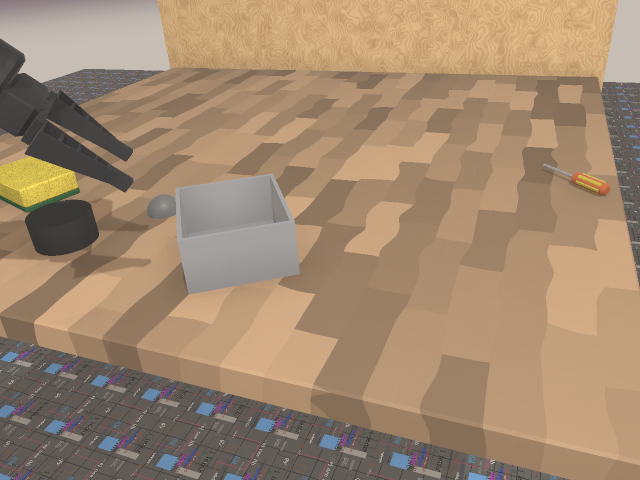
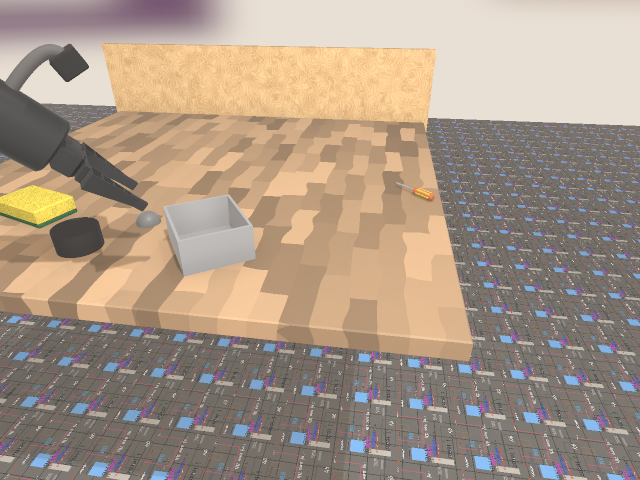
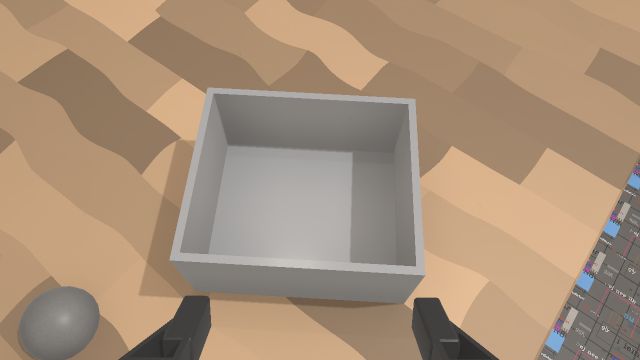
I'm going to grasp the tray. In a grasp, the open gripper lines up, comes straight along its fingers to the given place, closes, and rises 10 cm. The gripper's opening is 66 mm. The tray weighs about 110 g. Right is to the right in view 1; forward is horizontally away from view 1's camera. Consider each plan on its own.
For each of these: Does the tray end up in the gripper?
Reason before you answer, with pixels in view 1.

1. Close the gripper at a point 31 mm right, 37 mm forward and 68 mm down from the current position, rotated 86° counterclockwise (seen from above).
Open fingertips: (153, 223) and (221, 213)
Their height above the table: 37 mm
Way in: clear.
The fingers overlap it by 29 mm from their tips.
Width at the pads: 3 mm
Once gripped, the pads press on it head-on.
Weight: about 110 g
Center of mass: (235, 234)
The pads can hold that.
Answer: Yes.

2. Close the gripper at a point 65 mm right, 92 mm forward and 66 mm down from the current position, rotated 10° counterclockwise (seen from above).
Open fingertips: (220, 180) and (240, 202)
Their height above the table: 40 mm
Way in: clear.
The fingers overlap it by 24 mm from their tips.
Width at the pads: 8 mm
Once gripped, the pads press on it head-on.
Weight: about 110 g
Center of mass: (235, 234)
The pads can hold that.
Answer: Yes.

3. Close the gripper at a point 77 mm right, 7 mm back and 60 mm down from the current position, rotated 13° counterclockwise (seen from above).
Open fingertips: (213, 216) and (239, 244)
Their height above the table: 45 mm
Way in: clear.
The fingers overlap it by 18 mm from their tips.
Width at the pads: 9 mm
Once gripped, the pads press on it head-on.
Weight: about 110 g
Center of mass: (235, 234)
The pads can hold that.
Answer: Yes.

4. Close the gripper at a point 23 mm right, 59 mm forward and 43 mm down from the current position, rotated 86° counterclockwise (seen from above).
Open fingertips: (145, 190) and (213, 181)
Their height above the table: 63 mm
Way in: clear.
Between the pads: nothing. They close 7 mm to the side of it.
Answer: No.

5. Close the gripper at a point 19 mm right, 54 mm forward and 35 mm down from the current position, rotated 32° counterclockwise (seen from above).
Open fingertips: (153, 173) and (193, 188)
Their height above the table: 71 mm
Way in: clear.
Between the pads: nothing. They close 18 mm short of it.
Answer: No.

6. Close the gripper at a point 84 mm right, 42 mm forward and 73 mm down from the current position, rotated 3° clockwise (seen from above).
Open fingertips: (239, 203) and (247, 232)
Their height above the table: 32 mm
Way in: a finger hits the tray at (205, 185).
Answer: No.

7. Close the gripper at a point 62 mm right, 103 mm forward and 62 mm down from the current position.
Open fingertips: (223, 173) and (233, 195)
Their height above the table: 43 mm
Way in: clear.
The fingers overlap it by 21 mm from their tips.
Width at the pads: 3 mm
Once gripped, the pads press on it head-on.
Weight: about 110 g
Center of mass: (235, 234)
The pads can hold that.
Answer: Yes.

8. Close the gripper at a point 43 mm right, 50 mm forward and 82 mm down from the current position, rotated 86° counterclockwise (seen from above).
Open fingertips: (172, 228) and (237, 218)
Their height above the table: 23 mm
Way in: clear.
The fingers overlap it by 49 mm from their tips.
Width at the pads: 3 mm
Once gripped, the pads press on it head-on.
Weight: about 110 g
Center of mass: (235, 234)
The pads can hold that.
Answer: Yes.
